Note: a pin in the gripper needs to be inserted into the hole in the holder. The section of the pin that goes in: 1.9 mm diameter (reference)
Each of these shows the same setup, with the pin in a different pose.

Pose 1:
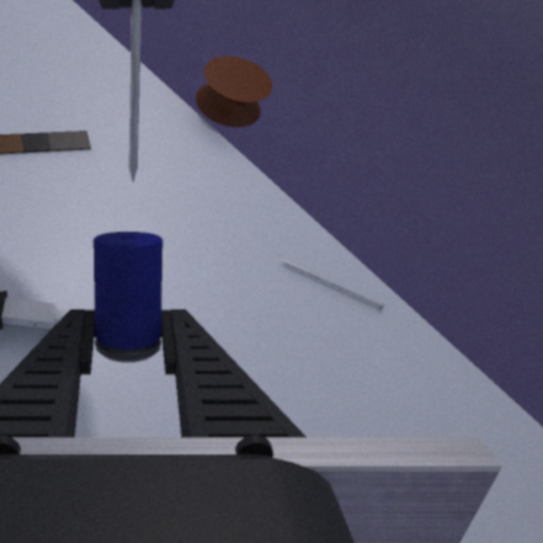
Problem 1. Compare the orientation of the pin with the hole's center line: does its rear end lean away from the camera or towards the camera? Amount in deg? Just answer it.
3 degrees towards
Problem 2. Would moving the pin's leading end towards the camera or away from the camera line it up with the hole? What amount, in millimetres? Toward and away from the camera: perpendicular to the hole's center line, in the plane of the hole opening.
0.0 mm
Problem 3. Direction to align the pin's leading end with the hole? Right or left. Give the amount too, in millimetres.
1.0 mm left
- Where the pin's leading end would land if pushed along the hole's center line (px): [132, 237]

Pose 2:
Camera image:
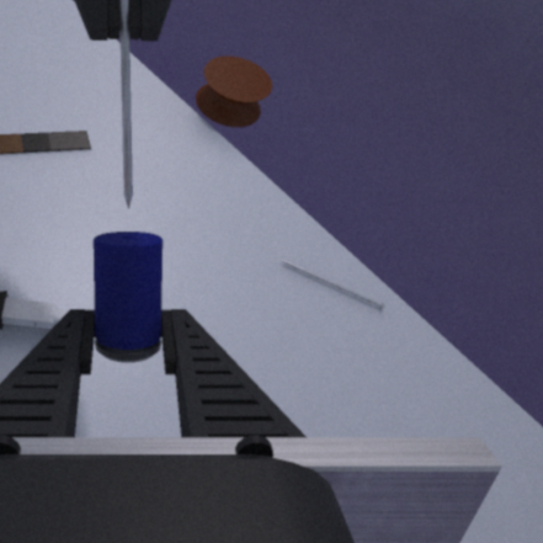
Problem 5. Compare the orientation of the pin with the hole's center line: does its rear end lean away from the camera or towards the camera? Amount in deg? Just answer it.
2 degrees away
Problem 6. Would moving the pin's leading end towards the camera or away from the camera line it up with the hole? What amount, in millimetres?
1.3 mm away
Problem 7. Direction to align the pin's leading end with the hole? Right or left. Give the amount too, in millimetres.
0.1 mm left
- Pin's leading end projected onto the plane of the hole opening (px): [128, 238]
